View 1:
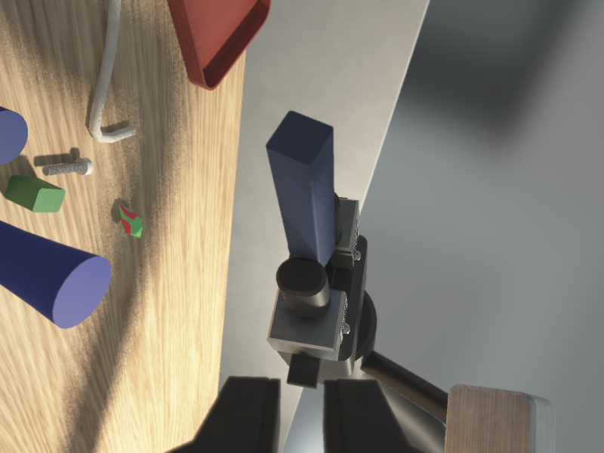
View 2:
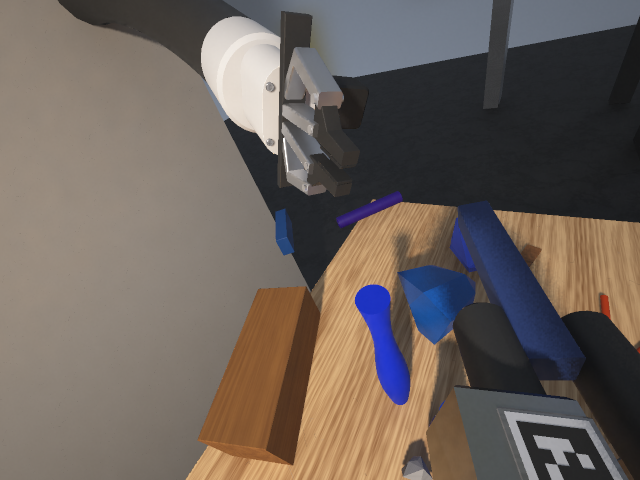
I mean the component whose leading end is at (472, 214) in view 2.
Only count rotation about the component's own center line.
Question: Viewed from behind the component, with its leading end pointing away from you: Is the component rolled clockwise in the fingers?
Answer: No
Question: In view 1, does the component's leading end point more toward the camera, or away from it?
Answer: Toward
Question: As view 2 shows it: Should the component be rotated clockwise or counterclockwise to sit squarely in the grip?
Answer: Clockwise
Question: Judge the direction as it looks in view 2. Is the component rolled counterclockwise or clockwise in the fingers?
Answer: Counterclockwise
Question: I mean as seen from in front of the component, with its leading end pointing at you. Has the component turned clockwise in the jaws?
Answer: Yes
